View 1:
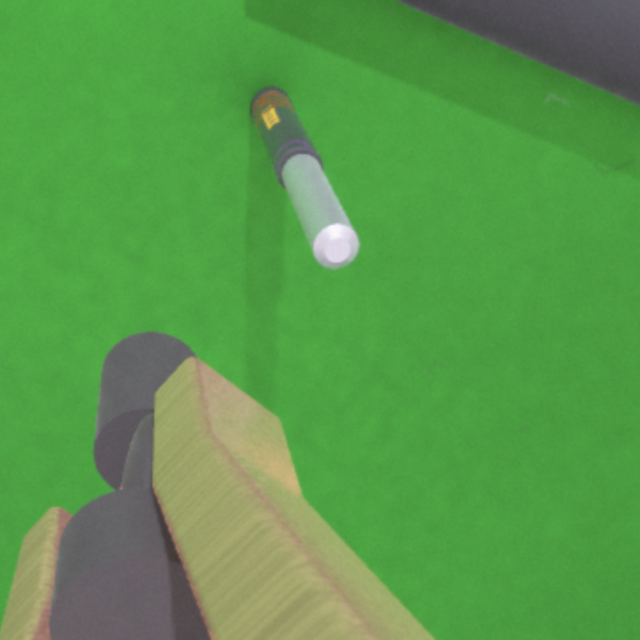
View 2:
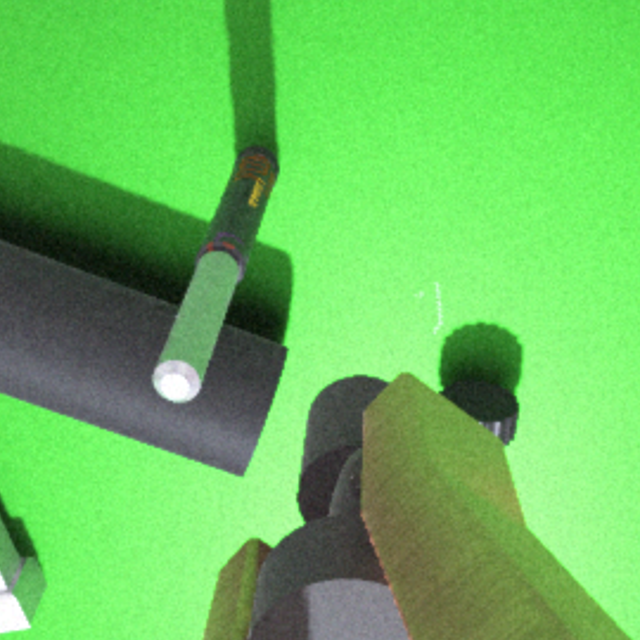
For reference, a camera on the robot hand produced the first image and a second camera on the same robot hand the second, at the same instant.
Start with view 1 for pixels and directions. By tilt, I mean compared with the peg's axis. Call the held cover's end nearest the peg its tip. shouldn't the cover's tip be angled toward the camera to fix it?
no

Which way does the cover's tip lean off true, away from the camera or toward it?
Toward

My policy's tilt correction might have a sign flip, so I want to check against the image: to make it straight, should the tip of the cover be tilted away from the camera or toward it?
The tip should be tilted away from the camera.

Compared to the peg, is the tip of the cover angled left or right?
Right.

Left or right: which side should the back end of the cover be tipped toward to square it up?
Right

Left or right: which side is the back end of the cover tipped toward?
Left

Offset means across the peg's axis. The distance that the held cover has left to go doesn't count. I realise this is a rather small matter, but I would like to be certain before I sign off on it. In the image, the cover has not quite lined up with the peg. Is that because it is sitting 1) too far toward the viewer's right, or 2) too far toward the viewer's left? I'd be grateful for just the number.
2

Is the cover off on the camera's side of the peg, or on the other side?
the other side

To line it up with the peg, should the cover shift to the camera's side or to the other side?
the camera's side

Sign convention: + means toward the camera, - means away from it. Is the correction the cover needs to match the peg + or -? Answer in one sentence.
The correction is +.
